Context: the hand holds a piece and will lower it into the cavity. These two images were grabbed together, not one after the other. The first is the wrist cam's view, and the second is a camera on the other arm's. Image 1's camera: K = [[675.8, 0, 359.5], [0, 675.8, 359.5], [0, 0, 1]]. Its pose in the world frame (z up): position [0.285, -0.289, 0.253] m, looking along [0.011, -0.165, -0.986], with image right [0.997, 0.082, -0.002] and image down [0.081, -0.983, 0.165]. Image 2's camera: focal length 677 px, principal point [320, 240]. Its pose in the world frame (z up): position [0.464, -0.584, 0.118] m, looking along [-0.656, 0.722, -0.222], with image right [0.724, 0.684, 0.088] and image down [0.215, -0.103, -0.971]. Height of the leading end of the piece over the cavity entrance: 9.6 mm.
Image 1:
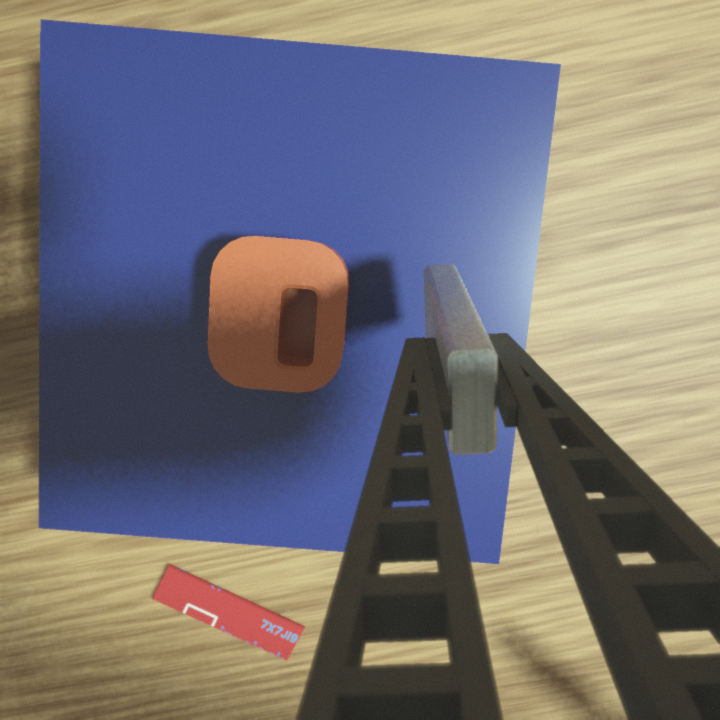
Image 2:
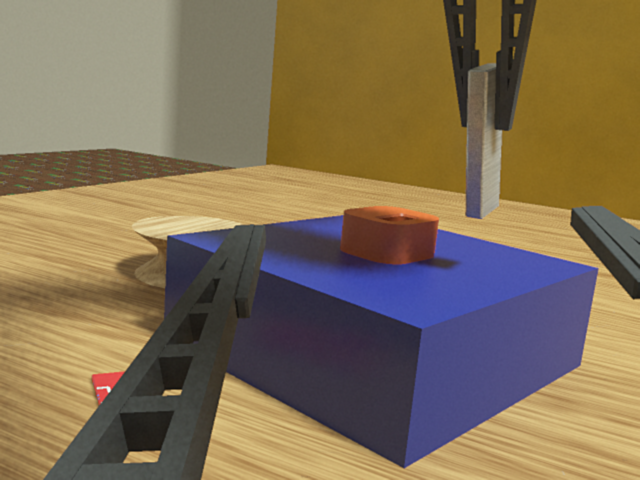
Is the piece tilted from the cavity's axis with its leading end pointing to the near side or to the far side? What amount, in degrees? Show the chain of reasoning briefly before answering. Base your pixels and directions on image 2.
If it were straight, the piece would be seen about 81° from end-on
It's seen about 71° from end-on
Its back end leans 81 - 71 = 10° to the near side, so its leading end points to the far side
So: far side, 10 deg

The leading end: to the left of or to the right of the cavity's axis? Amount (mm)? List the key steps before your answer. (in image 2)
Leading end at [482, 211], cavity at [397, 217]
Gap along the axis ≈ 9.6 mm
Pushed straight in, it lands at [479, 231]
Its miss has a component of 83.0 px right
Scale that way ≈ 2.09 px/mm
Offset = 83.0 / 2.09 = 39.7 mm
So: right, 39.7 mm

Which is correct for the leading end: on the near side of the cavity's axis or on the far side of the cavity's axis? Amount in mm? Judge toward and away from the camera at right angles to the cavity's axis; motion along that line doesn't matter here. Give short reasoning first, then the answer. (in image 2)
Leading end at [482, 211], cavity at [397, 217]
Gap along the axis ≈ 9.6 mm
Pushed straight in, it lands at [479, 231]
Its miss has a component of 4.2 px to the near side
Scale that way ≈ 0.38 px/mm
Offset = 4.2 / 0.38 = 11.1 mm
So: near side, 11.1 mm

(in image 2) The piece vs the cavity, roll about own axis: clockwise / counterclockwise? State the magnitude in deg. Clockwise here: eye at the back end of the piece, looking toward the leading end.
counterclockwise, 8 deg
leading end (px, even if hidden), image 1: [440, 301]
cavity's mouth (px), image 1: [297, 328]
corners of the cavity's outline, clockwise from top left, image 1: [281, 287], [318, 290], [312, 368], [276, 365]
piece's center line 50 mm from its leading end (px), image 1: [462, 370]
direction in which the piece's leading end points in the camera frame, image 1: [0.02, -0.37, 0.93]
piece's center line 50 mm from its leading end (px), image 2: [485, 104]
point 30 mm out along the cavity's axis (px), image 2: [404, 157]
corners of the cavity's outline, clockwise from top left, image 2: [374, 217], [402, 213], [419, 217], [391, 221]
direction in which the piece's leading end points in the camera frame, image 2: [0.06, 0.93, 0.37]
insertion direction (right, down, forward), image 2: [-0.09, 0.97, 0.22]
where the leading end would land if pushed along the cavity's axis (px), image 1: [436, 298]
